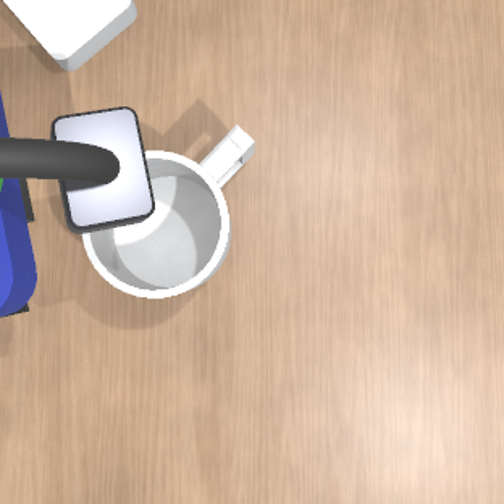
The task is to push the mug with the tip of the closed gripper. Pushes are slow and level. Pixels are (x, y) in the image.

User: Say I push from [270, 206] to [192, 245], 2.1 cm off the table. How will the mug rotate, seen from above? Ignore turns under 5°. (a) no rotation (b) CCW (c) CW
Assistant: c
